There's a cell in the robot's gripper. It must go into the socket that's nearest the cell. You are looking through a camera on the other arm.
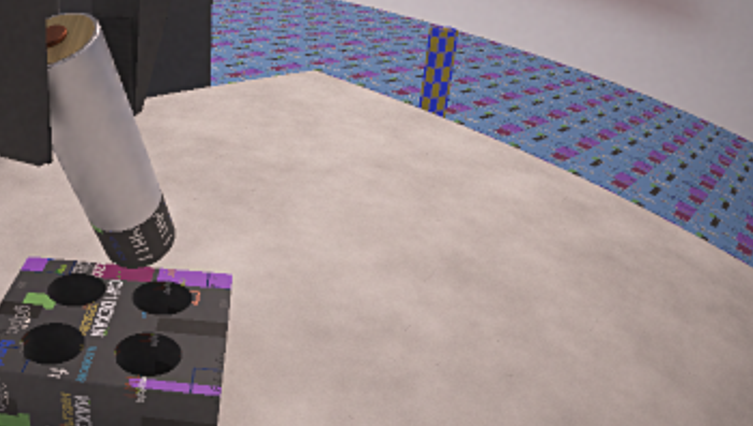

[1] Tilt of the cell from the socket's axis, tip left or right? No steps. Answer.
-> Right
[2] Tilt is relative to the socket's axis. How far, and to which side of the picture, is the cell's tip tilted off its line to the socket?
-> 15° to the right
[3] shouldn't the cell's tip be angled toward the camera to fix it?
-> yes
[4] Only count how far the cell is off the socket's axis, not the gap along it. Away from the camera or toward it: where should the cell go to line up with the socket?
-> Away from it
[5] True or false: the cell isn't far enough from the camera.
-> True
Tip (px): (139, 239)
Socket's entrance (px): (147, 353)
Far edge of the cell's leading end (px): (136, 212)
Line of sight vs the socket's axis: 50°
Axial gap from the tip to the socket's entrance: 46.2 mm
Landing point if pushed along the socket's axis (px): (140, 362)
